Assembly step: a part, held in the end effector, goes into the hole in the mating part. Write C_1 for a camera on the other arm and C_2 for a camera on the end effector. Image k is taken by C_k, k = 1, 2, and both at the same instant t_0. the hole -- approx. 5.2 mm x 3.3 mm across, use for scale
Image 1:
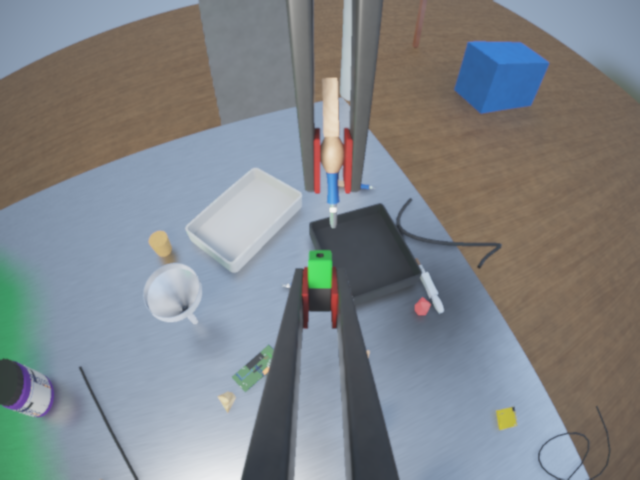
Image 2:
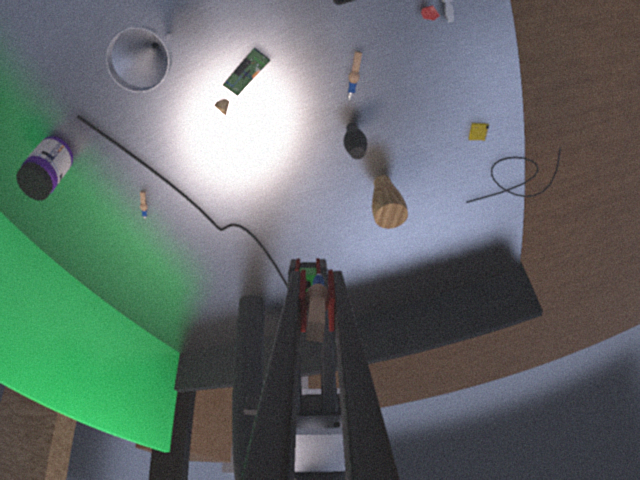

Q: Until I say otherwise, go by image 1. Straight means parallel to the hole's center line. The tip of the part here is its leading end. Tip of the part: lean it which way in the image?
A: Left
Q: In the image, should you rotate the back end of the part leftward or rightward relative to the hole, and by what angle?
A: Rightward, 2°
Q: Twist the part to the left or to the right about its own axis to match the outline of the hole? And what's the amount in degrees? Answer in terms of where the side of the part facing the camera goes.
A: Unclear from this view: probably between 17° left and 12° right. A closer look or another angle would help.
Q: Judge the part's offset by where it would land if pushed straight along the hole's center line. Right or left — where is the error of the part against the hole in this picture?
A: Right
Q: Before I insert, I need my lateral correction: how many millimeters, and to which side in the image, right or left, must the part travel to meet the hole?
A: 5.6 mm, left
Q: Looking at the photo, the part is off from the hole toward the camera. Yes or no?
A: No
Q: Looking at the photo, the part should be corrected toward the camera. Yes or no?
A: Yes
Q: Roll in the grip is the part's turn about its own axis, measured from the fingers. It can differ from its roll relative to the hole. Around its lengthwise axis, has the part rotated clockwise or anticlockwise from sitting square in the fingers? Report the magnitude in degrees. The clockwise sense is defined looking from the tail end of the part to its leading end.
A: Hard to tell from this view: probably between 18° clockwise and 11° anticlockwise. I'd look again from closer, or from another side.
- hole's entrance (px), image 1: (320, 255)
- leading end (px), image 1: (333, 227)
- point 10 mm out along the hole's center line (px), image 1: (320, 232)
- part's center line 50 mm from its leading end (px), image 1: (331, 105)
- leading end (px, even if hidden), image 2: (318, 276)
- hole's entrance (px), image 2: (307, 284)
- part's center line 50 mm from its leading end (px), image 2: (316, 318)
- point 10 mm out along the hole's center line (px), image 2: (307, 291)
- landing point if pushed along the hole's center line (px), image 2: (318, 271)
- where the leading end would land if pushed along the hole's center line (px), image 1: (333, 248)
